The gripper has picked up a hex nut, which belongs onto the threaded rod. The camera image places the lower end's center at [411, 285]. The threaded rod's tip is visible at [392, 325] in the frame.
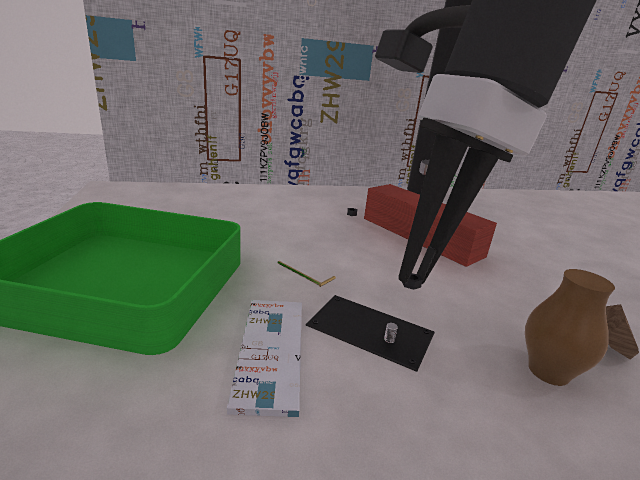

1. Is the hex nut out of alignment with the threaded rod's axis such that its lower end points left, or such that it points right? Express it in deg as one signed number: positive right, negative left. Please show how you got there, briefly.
Lower end at [411, 285]
10 mm back along its center line: [413, 273]
If it were straight, that would be at [413, 273]
The difference has a component of 0.6 px left
At about 1.38 px/mm, that's 0.6 / 1.38 = 0.4 mm
Its top leans asin(0.4 / 10) = 2° that way, so its lower end points right
Answer: 2
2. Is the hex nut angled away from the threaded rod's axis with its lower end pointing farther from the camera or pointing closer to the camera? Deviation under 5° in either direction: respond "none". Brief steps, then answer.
If it were straight, the hex nut would be seen about 61° from end-on
It's seen about 63° from end-on
Its top leans 63 - 61 = 2° farther from the camera, so its lower end points closer to the camera
Answer: none
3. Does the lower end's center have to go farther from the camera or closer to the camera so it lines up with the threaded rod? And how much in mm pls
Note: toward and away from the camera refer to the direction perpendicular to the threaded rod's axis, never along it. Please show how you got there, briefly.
Lower end at [411, 285], threaded rod at [392, 325]
Gap along the axis ≈ 20.1 mm
Pushed straight on, it lands at [406, 307]
Its miss has a component of 21.5 px farther from the camera
Scale that way ≈ 0.75 px/mm
Offset = 21.5 / 0.75 = 28.7 mm
Answer: 28.7 mm closer
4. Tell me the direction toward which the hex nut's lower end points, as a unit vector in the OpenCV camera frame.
[-0.05, 0.92, 0.38]
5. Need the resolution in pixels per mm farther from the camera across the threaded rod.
0.8
